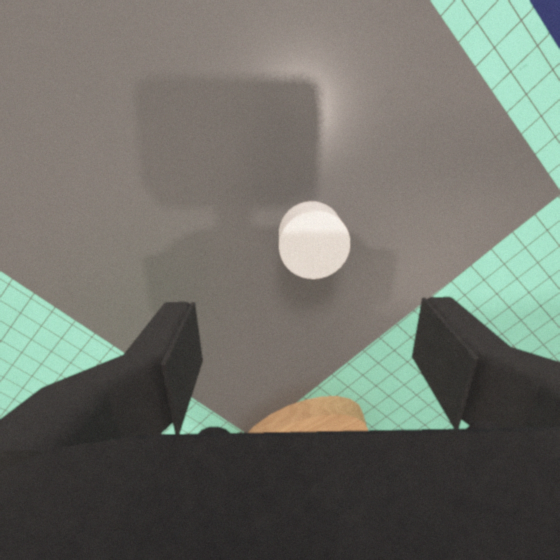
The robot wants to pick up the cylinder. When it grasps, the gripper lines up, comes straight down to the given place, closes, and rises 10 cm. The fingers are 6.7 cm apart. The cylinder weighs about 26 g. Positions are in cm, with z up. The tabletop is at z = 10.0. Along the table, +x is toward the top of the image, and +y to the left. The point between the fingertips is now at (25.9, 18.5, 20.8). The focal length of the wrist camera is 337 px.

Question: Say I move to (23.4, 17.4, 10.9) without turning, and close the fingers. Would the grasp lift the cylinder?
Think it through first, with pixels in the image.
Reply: Open fingertips: (256, 276) and (366, 274)
Their height above the table: 0.9 cm
Way in: clear.
The fingers overlap it by 1.6 cm from their tips.
They meet a corner or a slope.
That's too steep for friction to hold.
Answer: No
